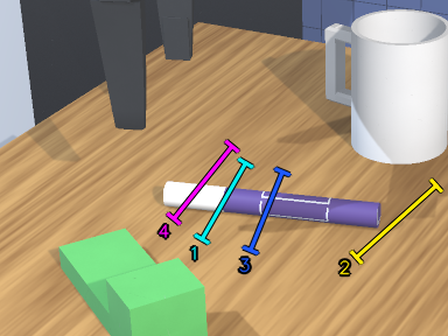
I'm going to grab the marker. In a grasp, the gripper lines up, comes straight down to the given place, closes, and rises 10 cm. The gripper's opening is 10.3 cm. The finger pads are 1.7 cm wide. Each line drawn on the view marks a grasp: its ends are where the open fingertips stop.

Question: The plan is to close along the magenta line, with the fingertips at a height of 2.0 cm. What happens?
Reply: The fingers miss it, and close on air.
